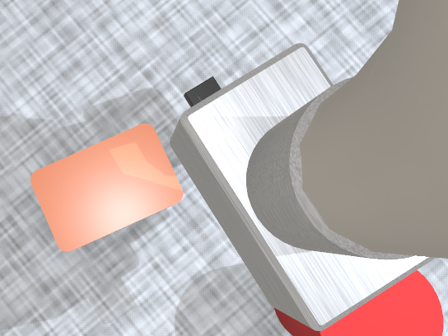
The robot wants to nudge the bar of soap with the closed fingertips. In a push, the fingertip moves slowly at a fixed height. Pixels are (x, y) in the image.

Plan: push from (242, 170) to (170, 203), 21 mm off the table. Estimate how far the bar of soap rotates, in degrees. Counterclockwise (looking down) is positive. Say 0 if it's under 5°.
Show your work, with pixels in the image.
In the image, it goes mostly left.
The center of mass is at (107, 188).
The push's line passes below the center of mass.
Pushing left, below the center of mass, turns it clockwise.
Answer: -6
